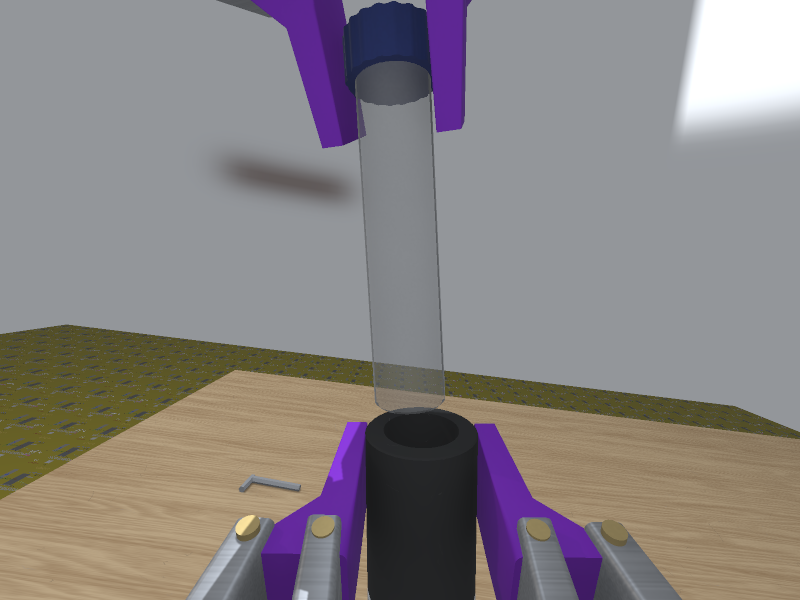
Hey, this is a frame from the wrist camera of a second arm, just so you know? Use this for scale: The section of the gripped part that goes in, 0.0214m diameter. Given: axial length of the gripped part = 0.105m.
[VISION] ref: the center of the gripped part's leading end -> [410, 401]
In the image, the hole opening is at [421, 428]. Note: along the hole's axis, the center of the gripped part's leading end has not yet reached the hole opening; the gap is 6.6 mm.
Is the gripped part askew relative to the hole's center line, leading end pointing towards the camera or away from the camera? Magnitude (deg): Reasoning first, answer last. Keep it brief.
If it were straight, the gripped part would be seen about 68° from end-on
It's seen about 69° from end-on
Its rear end leans 69 - 68 = 1° away from the camera, so its leading end points towards the camera
Answer: towards, 1 deg
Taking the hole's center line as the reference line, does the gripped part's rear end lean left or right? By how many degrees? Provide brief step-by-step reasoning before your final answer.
Leading end at [410, 401]
50 mm back along its center line: [401, 235]
If it were straight, that would be at [409, 235]
The difference has a component of 8.6 px left
At about 3.42 px/mm, that's 8.6 / 3.42 = 2.5 mm
Its rear end leans asin(2.5 / 50) = 3° that way, so its leading end points right
Answer: left, 3 deg
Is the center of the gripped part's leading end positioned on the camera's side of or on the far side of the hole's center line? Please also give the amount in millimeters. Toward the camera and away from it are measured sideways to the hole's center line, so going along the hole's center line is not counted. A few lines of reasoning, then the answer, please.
Leading end at [410, 401], hole at [421, 428]
Gap along the axis ≈ 6.6 mm
Pushed straight in, it lands at [410, 421]
Its miss has a component of 6.7 px away from the camera
Scale that way ≈ 1.5 px/mm
Offset = 6.7 / 1.5 = 4.5 mm
Answer: far side, 4.5 mm
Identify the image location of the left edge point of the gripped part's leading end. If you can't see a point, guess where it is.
[378, 402]
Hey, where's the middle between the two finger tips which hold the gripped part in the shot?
[397, 134]
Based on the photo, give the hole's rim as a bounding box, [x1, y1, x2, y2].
[383, 413, 459, 448]
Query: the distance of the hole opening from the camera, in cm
10.9 cm
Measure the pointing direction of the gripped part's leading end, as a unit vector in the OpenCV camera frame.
[0.05, 0.99, 0.08]
